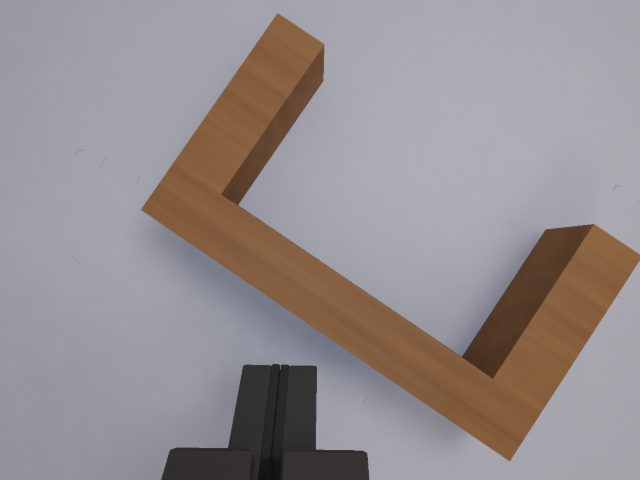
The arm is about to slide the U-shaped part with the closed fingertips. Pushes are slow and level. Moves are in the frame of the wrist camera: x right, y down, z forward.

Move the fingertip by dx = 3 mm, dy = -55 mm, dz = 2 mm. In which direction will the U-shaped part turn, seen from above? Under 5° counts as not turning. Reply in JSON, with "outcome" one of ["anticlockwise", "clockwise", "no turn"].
{"outcome": "clockwise"}

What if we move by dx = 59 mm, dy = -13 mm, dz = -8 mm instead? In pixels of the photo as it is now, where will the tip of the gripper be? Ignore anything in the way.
(498, 346)

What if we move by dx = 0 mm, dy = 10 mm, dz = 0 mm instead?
(282, 420)

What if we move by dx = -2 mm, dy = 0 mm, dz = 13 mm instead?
(279, 370)

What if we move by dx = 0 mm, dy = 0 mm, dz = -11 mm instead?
(278, 399)

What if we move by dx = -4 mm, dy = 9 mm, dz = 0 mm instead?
(268, 417)
